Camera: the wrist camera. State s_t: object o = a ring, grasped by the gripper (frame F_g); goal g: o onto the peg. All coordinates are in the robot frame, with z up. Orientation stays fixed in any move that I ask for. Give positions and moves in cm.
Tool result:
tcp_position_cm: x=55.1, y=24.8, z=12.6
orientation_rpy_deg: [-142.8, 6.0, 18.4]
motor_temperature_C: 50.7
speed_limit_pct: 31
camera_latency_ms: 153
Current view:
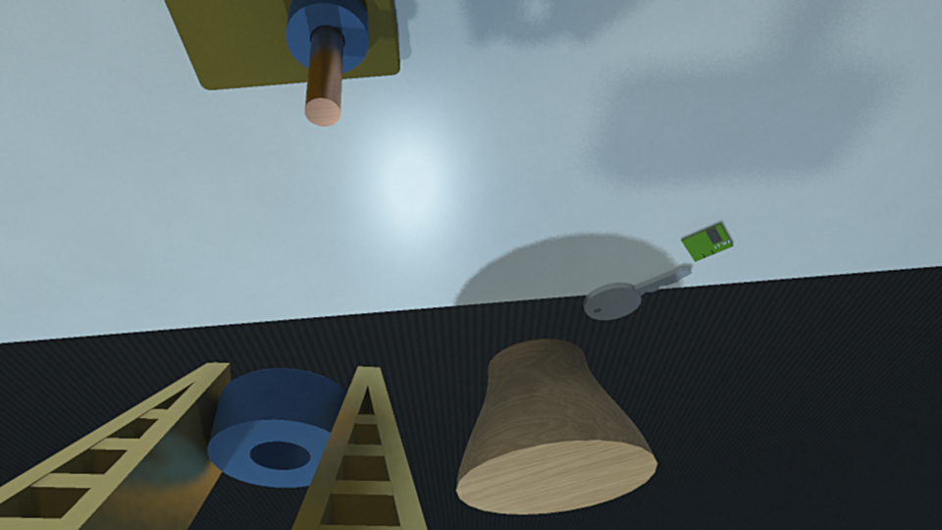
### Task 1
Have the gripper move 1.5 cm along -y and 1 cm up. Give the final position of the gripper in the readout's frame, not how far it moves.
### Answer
x=55.1, y=23.3, z=13.6
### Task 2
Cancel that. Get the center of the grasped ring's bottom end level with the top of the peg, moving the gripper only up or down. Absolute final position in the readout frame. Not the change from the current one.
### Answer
x=55.1, y=24.8, z=4.7
